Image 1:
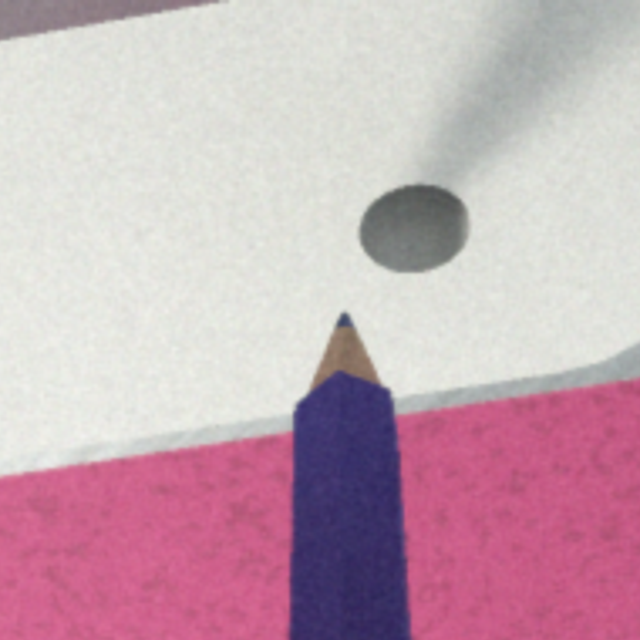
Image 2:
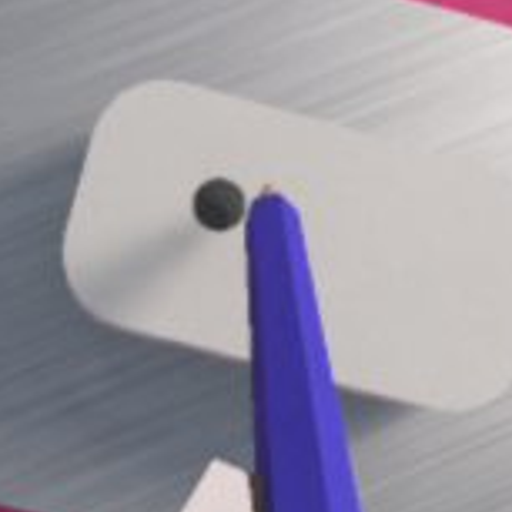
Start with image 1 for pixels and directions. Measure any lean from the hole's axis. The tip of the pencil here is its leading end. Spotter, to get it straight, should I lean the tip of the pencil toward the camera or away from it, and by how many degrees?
Toward the camera, 22°
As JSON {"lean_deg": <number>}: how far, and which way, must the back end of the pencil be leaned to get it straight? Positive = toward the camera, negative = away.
{"lean_deg": -22}
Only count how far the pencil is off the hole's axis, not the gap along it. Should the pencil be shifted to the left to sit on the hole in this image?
No
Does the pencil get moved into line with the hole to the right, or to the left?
right
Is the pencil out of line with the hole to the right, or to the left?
left
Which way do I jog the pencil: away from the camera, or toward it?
toward
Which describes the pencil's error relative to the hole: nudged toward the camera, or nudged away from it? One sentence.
It's nudged away from the camera.
